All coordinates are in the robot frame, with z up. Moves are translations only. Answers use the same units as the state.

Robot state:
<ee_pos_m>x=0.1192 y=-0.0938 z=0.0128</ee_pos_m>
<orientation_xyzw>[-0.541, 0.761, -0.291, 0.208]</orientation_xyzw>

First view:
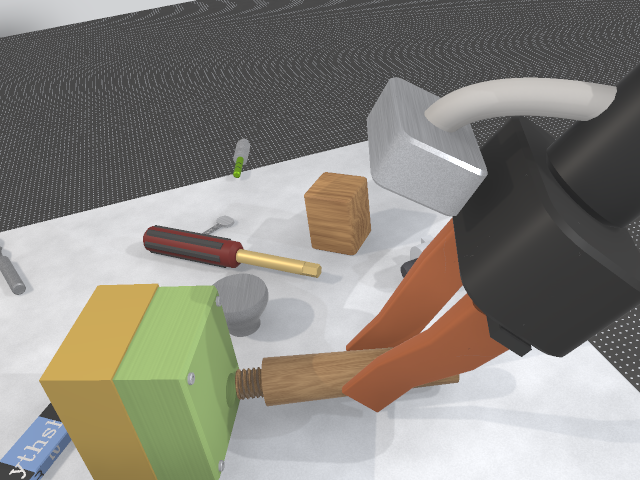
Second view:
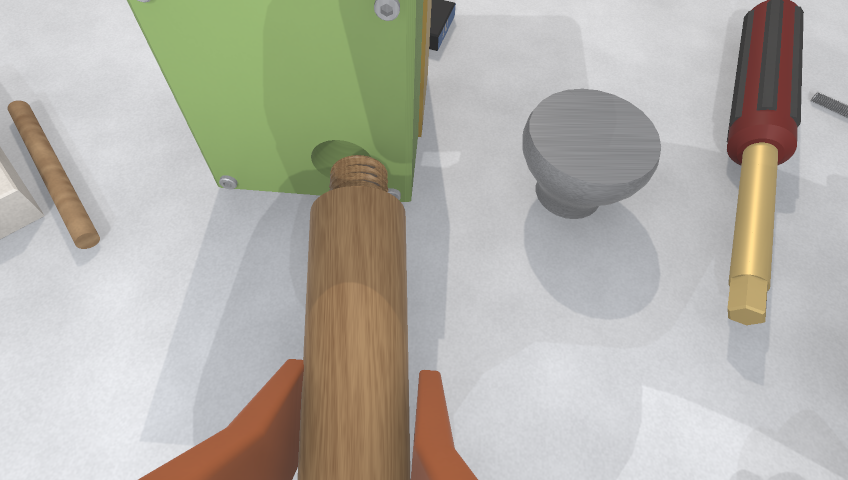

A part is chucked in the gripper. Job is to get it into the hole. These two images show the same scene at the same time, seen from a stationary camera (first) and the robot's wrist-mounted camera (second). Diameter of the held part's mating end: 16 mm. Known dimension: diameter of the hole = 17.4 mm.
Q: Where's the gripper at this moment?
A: x=0.1192 y=-0.0938 z=0.0128
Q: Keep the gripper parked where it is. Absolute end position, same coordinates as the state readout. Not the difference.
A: x=0.1192 y=-0.0938 z=0.0128
